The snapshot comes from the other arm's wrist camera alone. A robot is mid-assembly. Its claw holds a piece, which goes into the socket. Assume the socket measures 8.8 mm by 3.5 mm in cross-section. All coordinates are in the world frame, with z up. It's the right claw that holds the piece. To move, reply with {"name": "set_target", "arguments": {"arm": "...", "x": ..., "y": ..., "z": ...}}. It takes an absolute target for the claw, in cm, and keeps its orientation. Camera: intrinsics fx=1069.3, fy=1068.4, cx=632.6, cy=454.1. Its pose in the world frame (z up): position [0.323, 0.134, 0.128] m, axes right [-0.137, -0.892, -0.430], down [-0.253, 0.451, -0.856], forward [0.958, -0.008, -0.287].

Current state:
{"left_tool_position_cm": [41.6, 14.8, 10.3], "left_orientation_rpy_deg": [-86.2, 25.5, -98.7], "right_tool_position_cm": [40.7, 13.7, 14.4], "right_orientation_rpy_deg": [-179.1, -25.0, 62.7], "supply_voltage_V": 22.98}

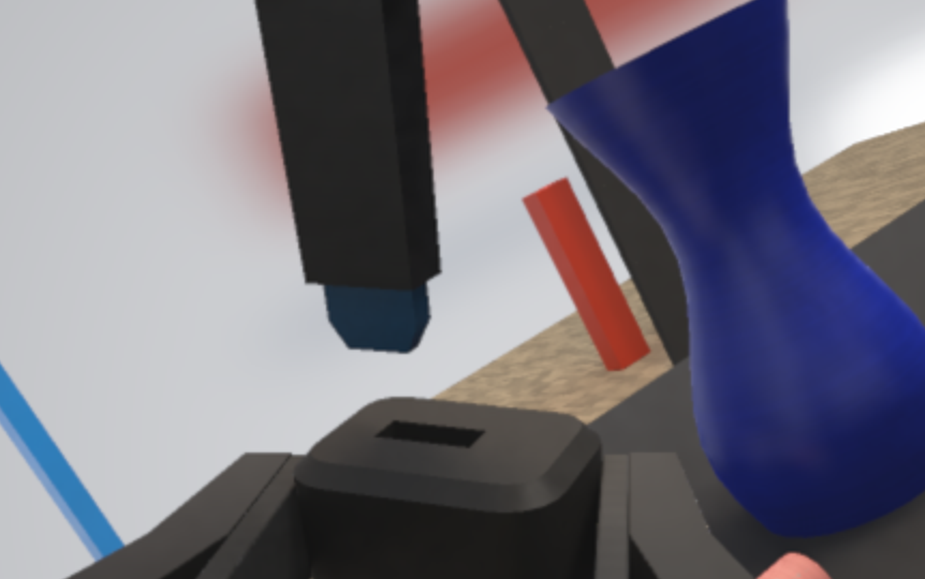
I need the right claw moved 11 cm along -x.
{"name": "set_target", "arguments": {"arm": "right", "x": 29.7, "y": 13.7, "z": 14.4}}
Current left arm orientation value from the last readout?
[-86.2, 25.5, -98.7]
